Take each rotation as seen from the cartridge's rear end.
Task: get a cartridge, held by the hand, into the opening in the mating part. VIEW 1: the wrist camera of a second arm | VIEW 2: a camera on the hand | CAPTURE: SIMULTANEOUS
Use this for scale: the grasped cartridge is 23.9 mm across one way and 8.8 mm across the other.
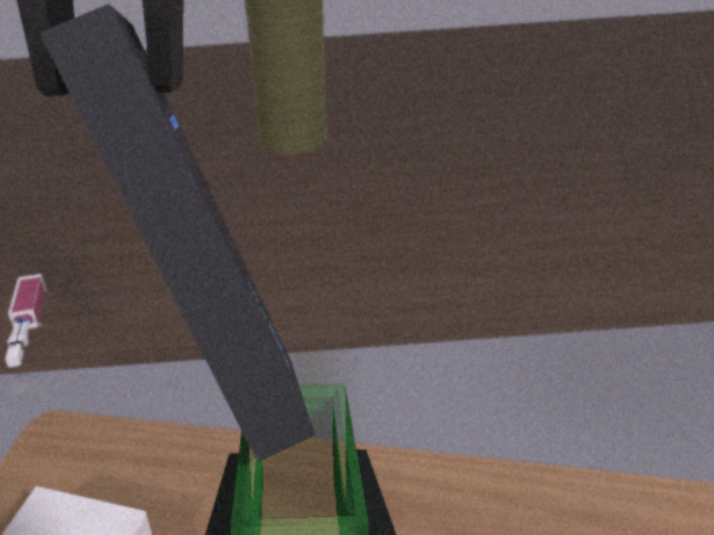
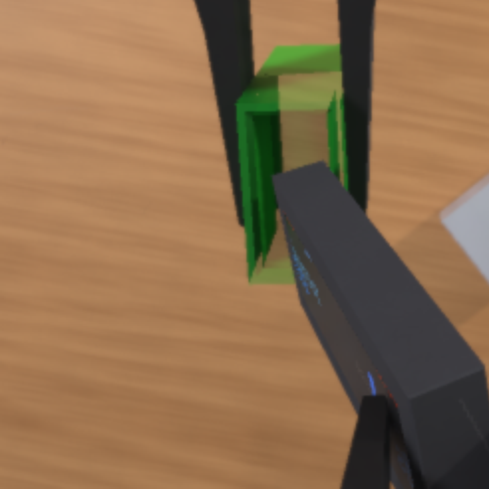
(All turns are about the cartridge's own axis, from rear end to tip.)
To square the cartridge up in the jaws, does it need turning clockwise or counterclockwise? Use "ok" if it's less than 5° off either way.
Clockwise
